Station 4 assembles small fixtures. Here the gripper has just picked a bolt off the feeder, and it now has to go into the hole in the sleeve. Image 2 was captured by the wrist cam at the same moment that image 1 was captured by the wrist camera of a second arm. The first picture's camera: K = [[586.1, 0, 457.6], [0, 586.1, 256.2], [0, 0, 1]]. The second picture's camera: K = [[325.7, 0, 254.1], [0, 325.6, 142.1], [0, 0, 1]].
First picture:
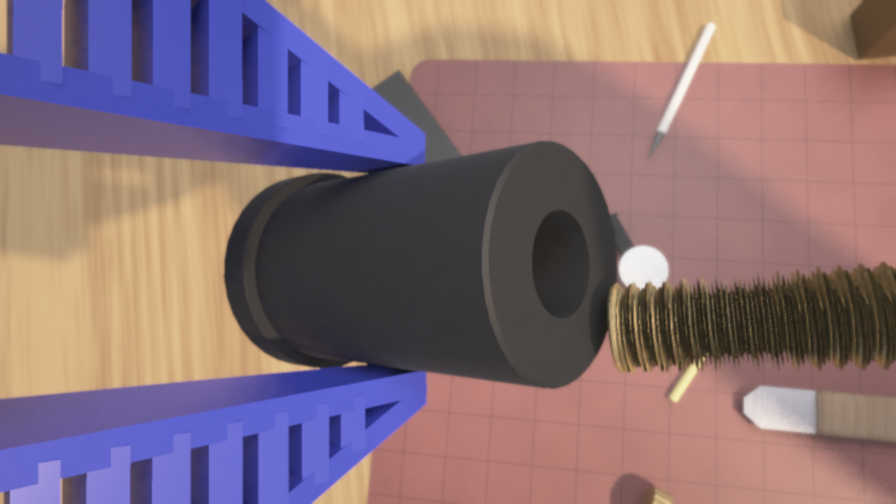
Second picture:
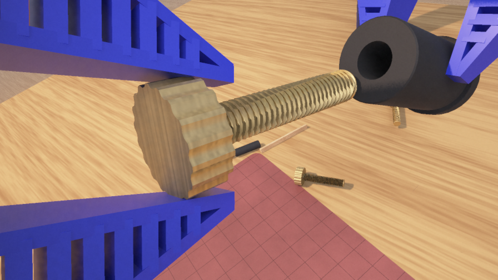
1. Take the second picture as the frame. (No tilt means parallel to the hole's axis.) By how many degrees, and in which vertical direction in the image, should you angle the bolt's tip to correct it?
16° down

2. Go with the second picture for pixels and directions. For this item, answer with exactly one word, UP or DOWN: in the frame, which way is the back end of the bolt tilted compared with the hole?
DOWN

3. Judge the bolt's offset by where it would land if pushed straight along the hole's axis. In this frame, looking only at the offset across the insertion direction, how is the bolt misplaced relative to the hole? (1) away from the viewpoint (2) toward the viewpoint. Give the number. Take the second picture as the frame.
1

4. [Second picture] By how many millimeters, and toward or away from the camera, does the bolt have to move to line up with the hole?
6.8 mm toward the camera.
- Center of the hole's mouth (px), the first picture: (562, 263)
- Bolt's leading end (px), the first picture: (616, 328)
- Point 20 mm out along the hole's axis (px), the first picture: (786, 258)
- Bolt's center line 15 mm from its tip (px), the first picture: (771, 320)
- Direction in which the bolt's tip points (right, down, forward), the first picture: [-0.90, 0.10, 0.43]
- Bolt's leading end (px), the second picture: (343, 85)
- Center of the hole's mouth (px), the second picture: (374, 60)
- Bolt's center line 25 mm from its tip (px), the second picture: (287, 103)
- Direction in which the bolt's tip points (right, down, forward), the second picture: [0.75, -0.29, 0.59]
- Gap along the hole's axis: 1.4 mm
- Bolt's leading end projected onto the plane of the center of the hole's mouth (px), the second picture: (346, 85)
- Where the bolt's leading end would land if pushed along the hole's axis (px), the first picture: (604, 327)
